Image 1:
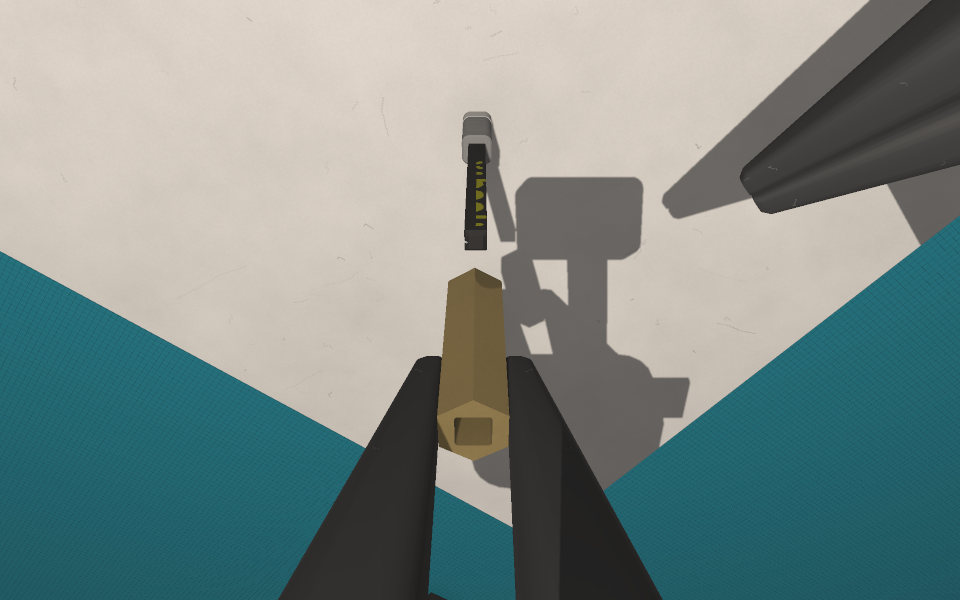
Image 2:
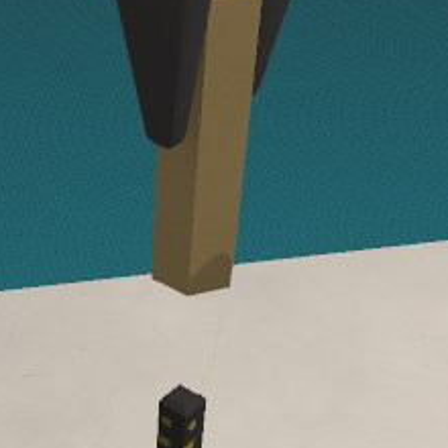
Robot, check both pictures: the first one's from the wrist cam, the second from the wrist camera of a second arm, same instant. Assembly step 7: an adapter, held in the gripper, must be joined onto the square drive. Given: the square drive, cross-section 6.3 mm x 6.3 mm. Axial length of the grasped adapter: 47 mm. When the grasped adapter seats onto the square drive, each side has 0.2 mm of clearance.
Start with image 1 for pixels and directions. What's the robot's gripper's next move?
It's lined up and straight, so guide it straight on.

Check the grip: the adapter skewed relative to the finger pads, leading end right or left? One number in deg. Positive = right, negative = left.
0
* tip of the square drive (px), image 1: (475, 242)
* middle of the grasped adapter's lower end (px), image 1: (475, 293)
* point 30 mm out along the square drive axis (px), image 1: (474, 299)
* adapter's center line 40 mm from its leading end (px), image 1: (473, 404)
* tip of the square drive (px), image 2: (183, 395)
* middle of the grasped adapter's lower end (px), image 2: (192, 271)
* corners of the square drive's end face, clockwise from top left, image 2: (162, 396), (180, 382), (203, 394), (186, 409)
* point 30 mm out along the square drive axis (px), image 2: (193, 256)
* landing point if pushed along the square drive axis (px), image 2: (183, 395)
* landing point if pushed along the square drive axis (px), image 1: (475, 242)
